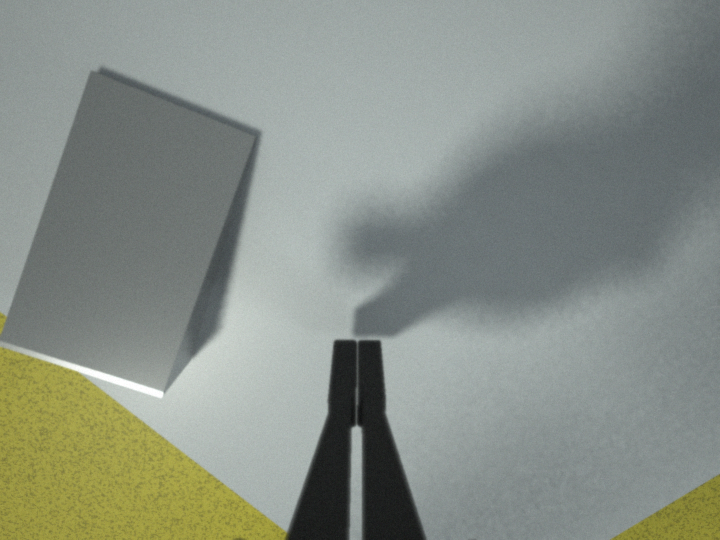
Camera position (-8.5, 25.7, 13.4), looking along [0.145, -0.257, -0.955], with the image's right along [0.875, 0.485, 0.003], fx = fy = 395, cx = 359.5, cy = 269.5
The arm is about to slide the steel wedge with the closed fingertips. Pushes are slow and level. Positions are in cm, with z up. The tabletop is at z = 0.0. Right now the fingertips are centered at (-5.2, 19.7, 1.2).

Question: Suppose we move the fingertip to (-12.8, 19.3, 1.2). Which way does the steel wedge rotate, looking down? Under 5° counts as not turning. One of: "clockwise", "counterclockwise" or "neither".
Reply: counterclockwise
